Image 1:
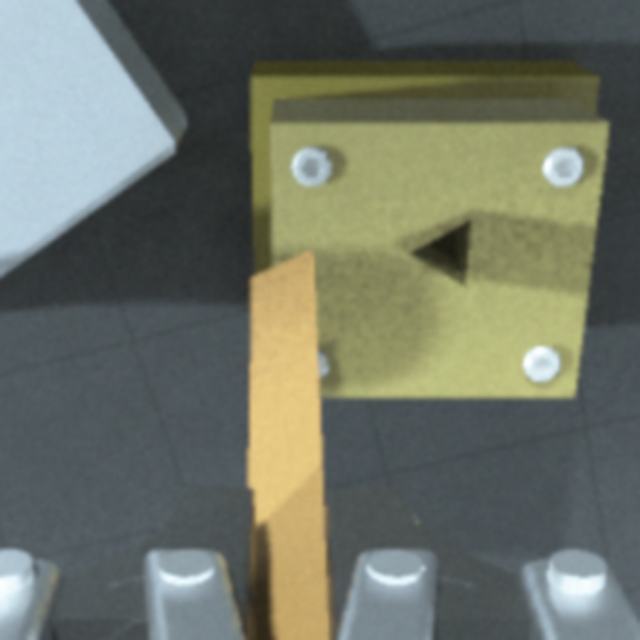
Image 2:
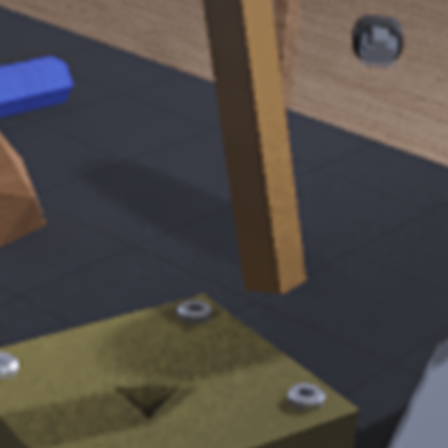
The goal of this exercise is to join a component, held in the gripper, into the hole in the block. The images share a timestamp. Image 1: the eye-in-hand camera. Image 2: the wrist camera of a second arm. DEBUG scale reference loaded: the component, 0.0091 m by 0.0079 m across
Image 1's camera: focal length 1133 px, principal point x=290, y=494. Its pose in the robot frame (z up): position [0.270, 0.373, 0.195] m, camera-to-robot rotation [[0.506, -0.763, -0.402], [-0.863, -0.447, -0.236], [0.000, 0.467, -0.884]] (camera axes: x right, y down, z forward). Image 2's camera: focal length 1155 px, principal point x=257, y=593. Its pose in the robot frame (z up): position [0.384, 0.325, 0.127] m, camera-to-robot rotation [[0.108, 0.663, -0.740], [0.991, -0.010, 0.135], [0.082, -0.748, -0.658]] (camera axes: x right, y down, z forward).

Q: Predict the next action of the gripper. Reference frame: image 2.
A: Tilt the component's tail end 12.9 deg right and 16.6 deg towards the camera, pivoting on its leading end. Shift the component 18 mm left and 13 mm towards the camera. Then slide it straight in.
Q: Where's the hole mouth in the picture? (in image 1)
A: x=448, y=253
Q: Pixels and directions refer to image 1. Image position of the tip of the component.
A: x=292, y=277
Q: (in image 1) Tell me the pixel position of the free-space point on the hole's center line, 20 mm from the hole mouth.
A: x=468, y=298
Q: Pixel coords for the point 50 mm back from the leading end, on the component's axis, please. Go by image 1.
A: x=298, y=583
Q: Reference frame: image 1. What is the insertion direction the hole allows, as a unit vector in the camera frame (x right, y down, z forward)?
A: [0.00, -0.47, 0.88]
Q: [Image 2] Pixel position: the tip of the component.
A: x=277, y=288
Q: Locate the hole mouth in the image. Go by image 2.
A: x=147, y=397
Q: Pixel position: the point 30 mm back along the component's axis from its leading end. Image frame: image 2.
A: x=246, y=60
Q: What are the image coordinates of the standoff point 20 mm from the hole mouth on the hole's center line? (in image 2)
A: x=150, y=264
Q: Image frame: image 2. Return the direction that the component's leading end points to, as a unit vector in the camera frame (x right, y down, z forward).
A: [0.14, 0.90, 0.42]
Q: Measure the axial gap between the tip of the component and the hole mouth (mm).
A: 12 mm
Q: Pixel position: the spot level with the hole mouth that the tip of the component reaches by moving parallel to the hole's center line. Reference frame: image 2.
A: x=270, y=359
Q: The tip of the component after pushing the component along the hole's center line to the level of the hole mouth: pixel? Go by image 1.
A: x=292, y=252
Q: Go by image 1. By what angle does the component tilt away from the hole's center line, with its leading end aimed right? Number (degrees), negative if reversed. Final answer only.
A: +4.3
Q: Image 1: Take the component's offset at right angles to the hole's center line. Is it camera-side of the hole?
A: Yes.
